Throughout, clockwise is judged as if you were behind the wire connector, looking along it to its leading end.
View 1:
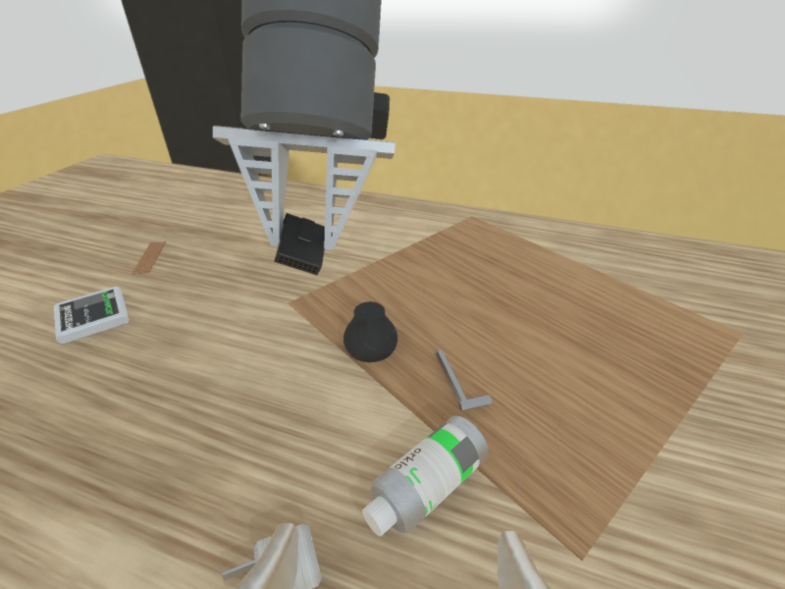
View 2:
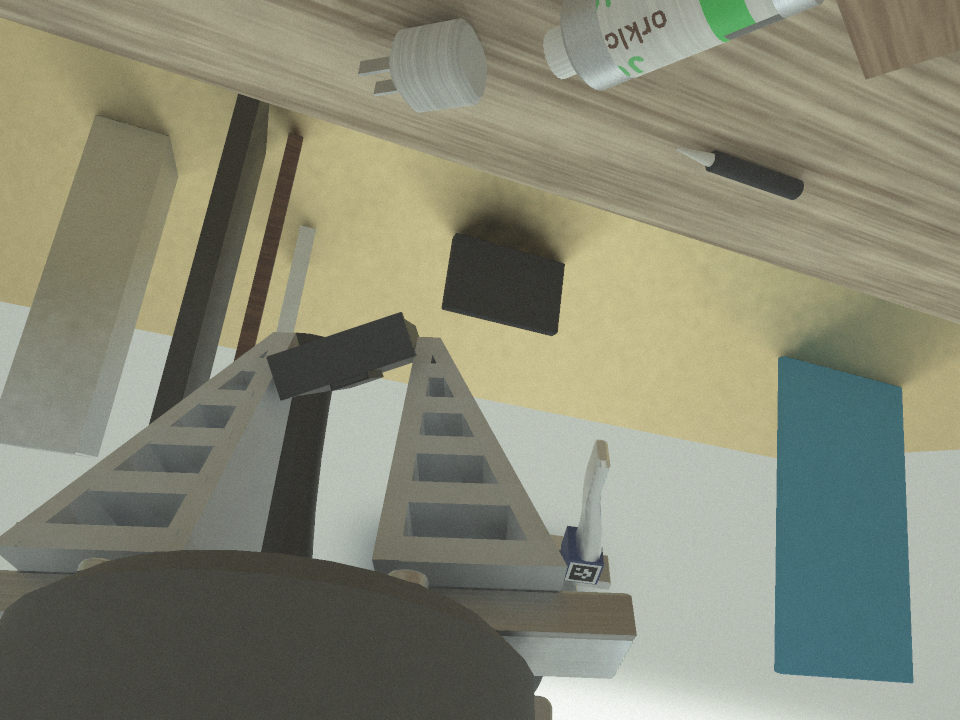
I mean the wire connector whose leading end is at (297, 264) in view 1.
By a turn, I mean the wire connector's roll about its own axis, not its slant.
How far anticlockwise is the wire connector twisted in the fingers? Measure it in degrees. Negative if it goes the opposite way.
20
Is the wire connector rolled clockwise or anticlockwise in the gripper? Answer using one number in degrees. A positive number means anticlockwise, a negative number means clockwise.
20
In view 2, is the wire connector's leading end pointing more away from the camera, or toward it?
away
